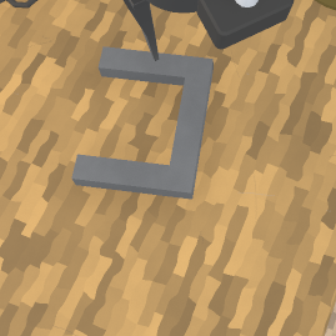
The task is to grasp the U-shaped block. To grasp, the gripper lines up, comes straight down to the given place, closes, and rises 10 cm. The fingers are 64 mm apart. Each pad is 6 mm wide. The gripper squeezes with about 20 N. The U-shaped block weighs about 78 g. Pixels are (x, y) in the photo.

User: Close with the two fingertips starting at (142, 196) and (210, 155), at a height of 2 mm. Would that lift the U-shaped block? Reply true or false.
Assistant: false
